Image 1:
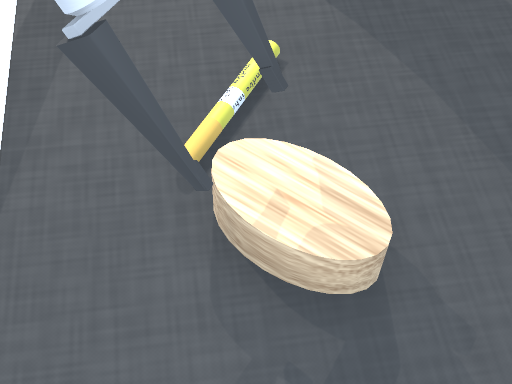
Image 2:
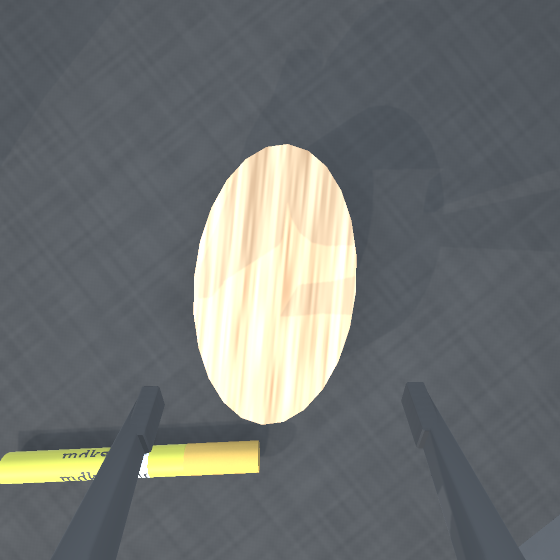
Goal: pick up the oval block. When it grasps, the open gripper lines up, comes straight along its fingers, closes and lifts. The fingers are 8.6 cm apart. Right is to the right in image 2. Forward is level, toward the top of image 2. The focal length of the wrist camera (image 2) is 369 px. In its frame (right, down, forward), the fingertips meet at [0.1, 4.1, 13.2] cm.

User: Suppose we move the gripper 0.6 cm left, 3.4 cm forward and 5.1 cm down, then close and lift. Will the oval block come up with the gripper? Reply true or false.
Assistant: true

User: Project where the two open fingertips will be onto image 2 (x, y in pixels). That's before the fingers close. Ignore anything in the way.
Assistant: [184, 294] and [357, 291]

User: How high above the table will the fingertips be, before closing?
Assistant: 3.0 cm

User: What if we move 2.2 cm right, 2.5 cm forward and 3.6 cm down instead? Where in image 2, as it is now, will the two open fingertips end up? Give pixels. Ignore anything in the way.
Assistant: [236, 316] and [425, 313]

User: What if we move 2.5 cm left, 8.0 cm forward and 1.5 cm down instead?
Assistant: [111, 181] and [327, 178]

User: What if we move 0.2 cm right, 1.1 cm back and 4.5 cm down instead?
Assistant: [196, 388] and [376, 385]

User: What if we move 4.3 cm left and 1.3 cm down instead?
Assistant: [63, 384] and [281, 381]

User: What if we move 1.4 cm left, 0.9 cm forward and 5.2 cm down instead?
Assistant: [167, 345] and [340, 342]

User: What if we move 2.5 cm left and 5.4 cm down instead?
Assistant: [148, 361] and [318, 359]

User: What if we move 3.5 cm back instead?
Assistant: [162, 493] and [403, 489]
